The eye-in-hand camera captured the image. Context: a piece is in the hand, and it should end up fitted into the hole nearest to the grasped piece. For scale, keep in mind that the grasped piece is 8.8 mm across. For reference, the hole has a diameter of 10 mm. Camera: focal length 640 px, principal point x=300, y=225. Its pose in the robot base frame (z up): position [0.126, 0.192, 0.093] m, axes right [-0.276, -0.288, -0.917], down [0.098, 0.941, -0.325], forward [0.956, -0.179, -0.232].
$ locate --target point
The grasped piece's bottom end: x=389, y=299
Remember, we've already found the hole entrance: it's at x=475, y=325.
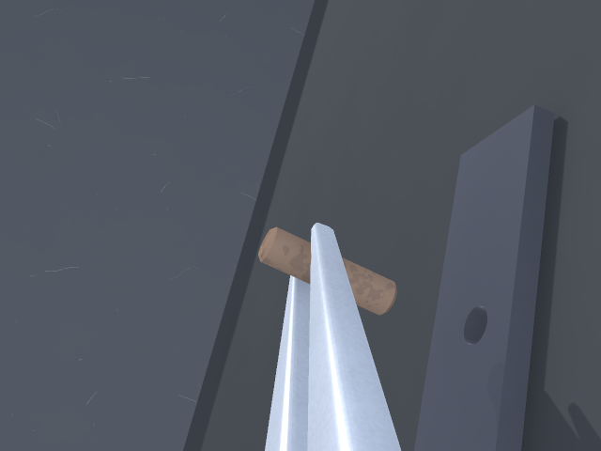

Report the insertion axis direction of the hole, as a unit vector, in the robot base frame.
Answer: [0.00, 0.00, -1.00]

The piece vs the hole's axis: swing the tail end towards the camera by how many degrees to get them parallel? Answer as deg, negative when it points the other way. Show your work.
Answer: If it were straight, the piece would be seen about 67° from end-on
It's seen about 68° from end-on
Its tail end leans 68 - 67 = 1° farther from the camera, so its tip points closer to the camera
Answer: +1

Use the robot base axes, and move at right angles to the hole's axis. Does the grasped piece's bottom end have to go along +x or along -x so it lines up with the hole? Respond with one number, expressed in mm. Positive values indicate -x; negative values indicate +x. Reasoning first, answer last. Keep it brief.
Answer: Move down in the image ≈ -0.8 mm, along [0.12, 0.99, 0.00]
Move farther from the camera ≈ 0.3 mm, along [0.99, -0.12, 0.00]
x: -0.8 × 0.12 + 0.3 × 0.99 = 0.2 mm
Answer: -0.2

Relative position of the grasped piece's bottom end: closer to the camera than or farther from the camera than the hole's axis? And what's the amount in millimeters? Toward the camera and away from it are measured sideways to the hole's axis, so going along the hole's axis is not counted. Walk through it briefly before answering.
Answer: Tip at x=389, y=299, hole at x=475, y=325
Gap along the axis ≈ 24.1 mm
Pushed straight in, it lands at x=474, y=328
Its miss has a component of 0.6 px closer to the camera
Scale that way ≈ 2.13 px/mm
Offset = 0.6 / 2.13 = 0.3 mm
Answer: 0.3 mm closer

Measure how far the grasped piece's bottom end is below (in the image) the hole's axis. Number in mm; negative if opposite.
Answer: +0.8

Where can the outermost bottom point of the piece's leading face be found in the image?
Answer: x=383, y=312

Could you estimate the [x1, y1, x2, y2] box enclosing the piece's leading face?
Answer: [382, 286, 397, 312]

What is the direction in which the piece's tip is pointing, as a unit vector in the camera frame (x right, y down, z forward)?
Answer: [0.89, 0.42, 0.21]

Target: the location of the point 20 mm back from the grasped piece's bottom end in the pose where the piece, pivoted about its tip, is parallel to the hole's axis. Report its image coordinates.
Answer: x=313, y=274

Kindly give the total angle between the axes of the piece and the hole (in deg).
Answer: 6
